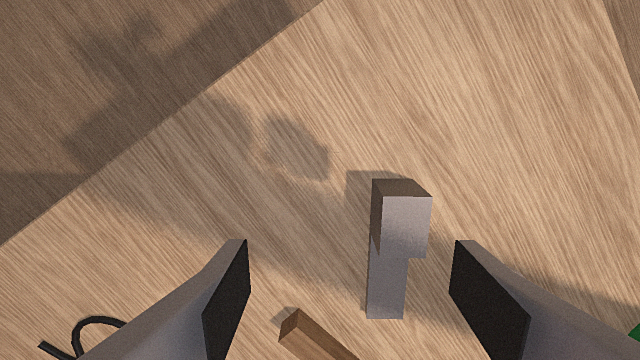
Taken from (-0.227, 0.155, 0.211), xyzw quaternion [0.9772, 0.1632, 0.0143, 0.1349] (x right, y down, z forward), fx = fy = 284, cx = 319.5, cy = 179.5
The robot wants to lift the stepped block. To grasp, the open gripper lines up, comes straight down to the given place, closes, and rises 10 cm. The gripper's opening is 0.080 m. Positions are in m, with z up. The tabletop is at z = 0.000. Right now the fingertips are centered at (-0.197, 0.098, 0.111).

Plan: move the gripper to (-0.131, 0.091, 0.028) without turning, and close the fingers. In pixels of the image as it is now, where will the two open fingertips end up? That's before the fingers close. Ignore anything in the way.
(366, 236) and (481, 236)

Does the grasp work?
Yes

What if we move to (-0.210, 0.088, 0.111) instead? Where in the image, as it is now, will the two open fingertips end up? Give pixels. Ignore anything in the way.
(213, 278) and (412, 279)

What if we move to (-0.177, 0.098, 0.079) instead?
(303, 242) and (461, 243)
